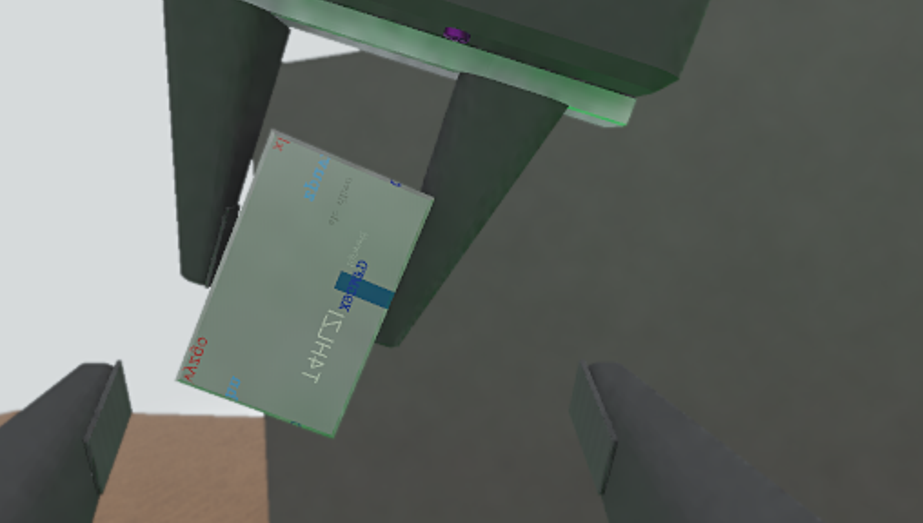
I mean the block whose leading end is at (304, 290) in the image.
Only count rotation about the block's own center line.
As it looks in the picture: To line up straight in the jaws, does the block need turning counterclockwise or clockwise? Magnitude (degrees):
5 deg counterclockwise
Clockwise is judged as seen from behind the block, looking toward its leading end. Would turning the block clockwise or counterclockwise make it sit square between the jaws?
Clockwise
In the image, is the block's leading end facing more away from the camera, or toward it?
Toward
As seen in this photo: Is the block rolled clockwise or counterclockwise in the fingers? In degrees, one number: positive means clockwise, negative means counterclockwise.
5
